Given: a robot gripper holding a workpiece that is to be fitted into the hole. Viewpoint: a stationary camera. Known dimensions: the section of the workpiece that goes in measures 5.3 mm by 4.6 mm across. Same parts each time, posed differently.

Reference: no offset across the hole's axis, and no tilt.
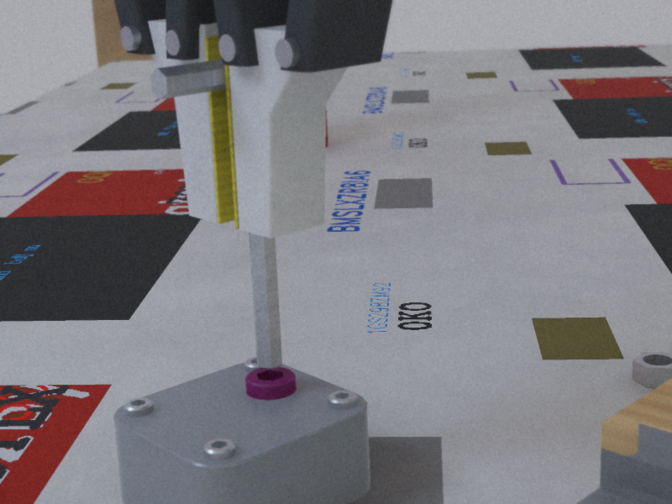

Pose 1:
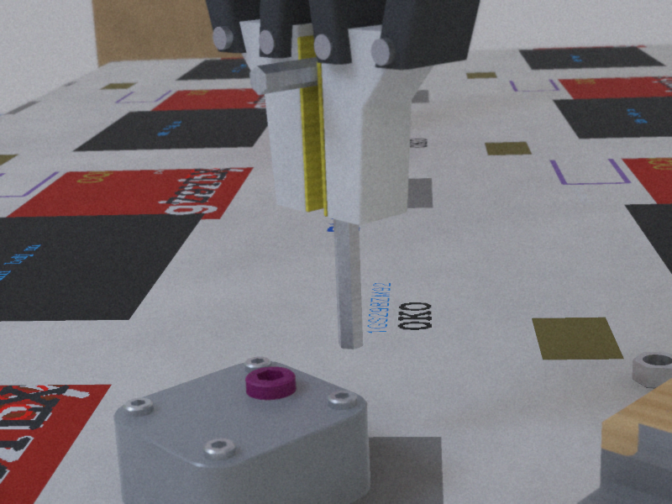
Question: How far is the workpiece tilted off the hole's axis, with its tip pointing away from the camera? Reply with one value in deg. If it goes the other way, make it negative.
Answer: 0
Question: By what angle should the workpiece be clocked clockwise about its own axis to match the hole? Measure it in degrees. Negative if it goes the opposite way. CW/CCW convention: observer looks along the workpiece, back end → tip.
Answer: 0
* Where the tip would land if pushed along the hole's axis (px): x=350, y=346
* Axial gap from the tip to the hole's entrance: 0.2 mm

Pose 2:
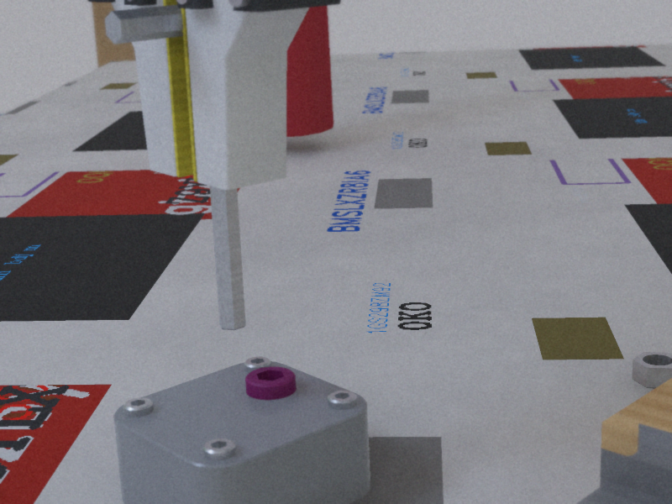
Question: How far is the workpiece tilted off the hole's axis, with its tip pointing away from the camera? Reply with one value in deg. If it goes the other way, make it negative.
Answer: 0
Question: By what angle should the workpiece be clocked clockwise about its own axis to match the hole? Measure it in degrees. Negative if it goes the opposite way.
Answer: 1
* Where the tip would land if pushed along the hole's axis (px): x=236, y=386
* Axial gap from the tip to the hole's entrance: 12.2 mm

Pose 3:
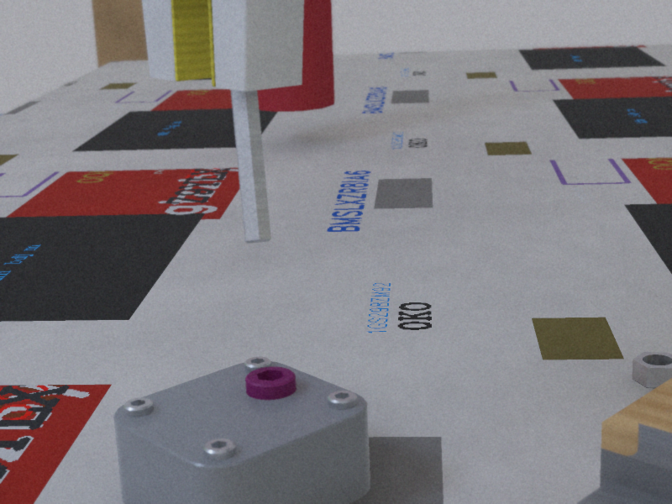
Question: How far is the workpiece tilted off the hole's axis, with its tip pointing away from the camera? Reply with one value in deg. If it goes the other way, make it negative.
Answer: -19
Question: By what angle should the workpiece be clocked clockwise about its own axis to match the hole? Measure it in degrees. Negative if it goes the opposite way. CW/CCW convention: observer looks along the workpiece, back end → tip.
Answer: -2
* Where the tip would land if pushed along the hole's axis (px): x=266, y=384
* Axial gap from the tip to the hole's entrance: 28.3 mm

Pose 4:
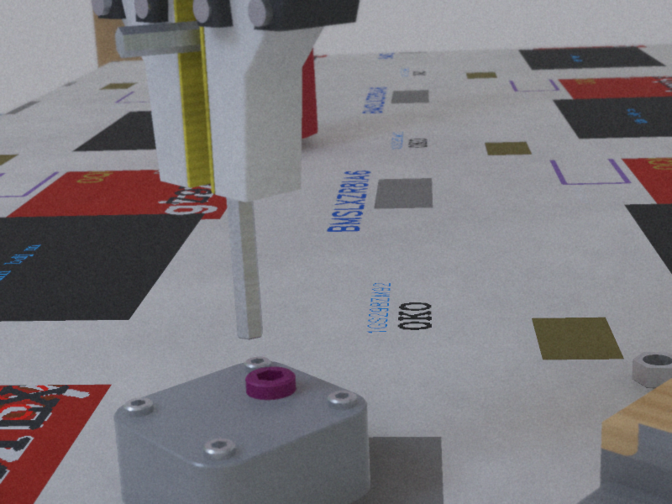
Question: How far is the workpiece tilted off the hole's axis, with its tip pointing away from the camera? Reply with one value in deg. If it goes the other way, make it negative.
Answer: -3
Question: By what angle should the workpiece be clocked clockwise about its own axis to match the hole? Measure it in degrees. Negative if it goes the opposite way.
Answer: -14
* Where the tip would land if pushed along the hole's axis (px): x=253, y=378
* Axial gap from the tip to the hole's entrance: 8.7 mm

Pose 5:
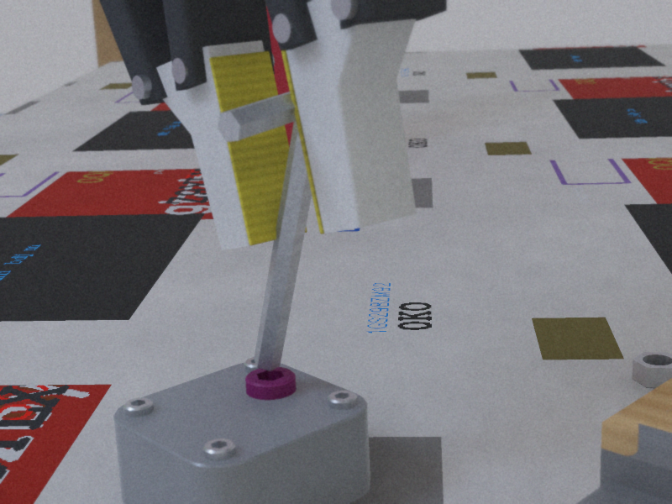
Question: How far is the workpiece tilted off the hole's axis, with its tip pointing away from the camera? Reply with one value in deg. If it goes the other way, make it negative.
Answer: 17
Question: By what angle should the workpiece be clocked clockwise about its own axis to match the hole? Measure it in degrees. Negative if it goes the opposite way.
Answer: 8
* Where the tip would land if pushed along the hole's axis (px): x=267, y=373
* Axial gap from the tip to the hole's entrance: 2.1 mm

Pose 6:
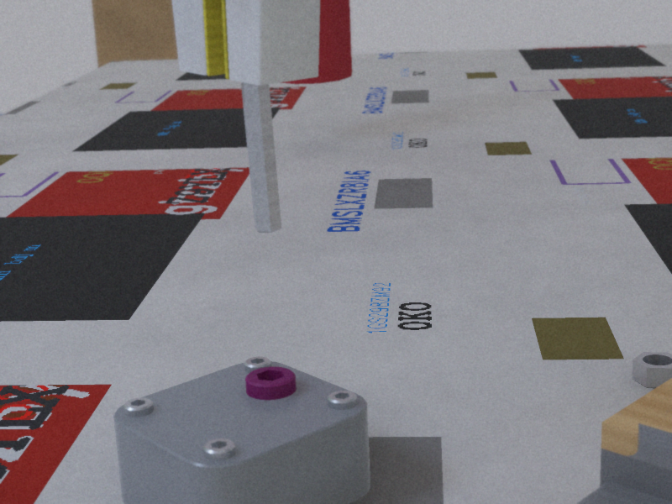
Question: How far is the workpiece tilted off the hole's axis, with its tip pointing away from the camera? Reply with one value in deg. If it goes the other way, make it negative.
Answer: 1
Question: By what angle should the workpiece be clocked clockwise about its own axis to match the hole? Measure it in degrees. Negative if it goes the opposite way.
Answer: 2
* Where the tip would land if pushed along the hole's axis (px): x=276, y=374
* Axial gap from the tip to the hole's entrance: 29.3 mm

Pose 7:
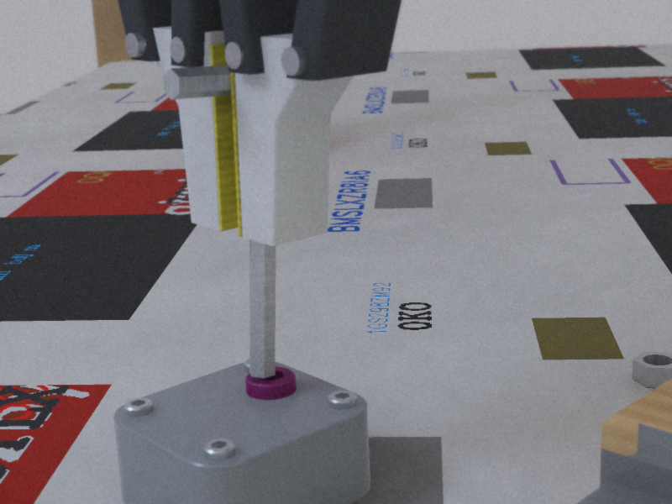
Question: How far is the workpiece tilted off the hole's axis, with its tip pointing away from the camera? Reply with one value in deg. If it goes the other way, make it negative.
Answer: -2
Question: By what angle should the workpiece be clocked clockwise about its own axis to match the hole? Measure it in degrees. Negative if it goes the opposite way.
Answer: 0
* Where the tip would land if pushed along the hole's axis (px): x=262, y=378
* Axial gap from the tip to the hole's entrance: 0.6 mm
